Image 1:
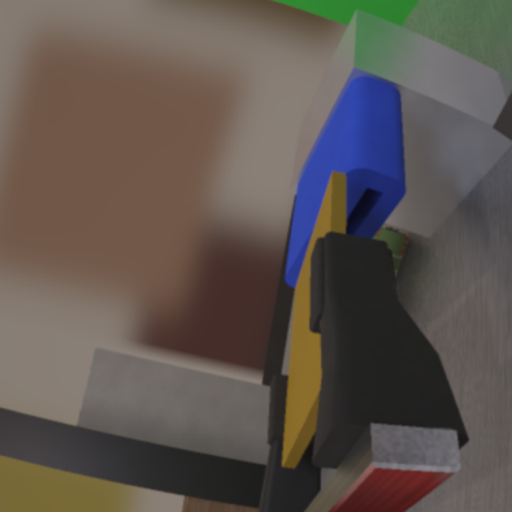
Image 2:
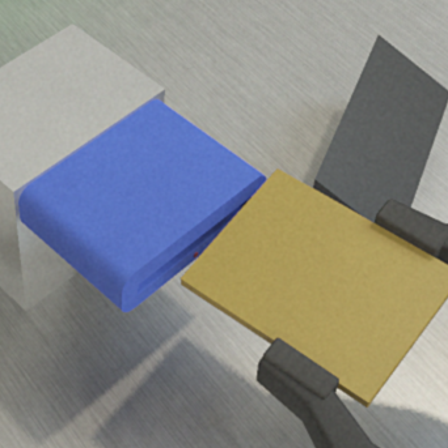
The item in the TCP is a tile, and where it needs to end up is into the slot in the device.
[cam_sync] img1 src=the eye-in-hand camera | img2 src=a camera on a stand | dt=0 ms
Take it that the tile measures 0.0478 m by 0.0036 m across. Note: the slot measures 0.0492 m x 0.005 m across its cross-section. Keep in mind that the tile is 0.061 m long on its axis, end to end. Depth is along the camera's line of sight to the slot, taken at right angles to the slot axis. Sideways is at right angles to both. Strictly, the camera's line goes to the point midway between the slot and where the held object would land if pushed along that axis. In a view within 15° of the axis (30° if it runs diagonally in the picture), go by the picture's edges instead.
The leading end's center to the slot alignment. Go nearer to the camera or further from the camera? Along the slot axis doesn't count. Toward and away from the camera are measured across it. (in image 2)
Further
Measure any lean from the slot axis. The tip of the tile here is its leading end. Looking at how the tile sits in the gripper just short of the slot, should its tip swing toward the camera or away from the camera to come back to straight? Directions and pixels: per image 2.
Its tip should swing 3° away from the camera.
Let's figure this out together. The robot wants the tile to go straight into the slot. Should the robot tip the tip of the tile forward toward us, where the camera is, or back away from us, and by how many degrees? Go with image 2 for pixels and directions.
Back away from us, 3 degrees.
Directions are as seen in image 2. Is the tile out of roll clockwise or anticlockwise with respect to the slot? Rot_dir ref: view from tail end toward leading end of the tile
Anticlockwise
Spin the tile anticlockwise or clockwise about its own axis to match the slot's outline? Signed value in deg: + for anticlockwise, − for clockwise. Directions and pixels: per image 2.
-8
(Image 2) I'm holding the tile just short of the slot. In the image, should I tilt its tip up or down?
Up
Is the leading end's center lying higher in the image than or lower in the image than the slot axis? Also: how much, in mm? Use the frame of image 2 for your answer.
Higher, 10.7 mm
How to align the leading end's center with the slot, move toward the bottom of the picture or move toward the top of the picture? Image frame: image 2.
Down
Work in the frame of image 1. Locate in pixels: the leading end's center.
(317, 235)
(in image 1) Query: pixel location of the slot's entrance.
(341, 240)
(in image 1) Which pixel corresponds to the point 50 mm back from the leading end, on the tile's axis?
(310, 386)
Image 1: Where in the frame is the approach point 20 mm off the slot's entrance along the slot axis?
(337, 294)
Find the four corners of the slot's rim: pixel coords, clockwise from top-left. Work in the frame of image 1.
(367, 187), (383, 193), (320, 283), (307, 280)
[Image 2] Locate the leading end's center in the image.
(229, 224)
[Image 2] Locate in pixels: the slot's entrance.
(196, 244)
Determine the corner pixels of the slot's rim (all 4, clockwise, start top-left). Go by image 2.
(137, 285), (251, 196), (250, 206), (137, 294)
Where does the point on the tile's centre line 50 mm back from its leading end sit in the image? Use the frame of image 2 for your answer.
(380, 316)
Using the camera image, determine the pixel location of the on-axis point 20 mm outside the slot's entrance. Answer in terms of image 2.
(246, 283)
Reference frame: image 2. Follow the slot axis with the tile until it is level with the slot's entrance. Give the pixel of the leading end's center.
(213, 212)
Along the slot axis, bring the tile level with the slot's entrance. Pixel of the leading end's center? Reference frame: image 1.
(319, 219)
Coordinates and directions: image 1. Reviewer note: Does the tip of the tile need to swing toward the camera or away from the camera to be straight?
The tip needs to swing 6° toward the camera.
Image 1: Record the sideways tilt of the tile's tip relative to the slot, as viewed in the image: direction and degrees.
Left, 2°
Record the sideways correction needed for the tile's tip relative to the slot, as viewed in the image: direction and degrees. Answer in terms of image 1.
Right, 2°
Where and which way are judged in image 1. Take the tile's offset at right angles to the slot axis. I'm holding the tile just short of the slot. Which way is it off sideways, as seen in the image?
Left.
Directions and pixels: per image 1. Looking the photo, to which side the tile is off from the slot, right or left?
Left
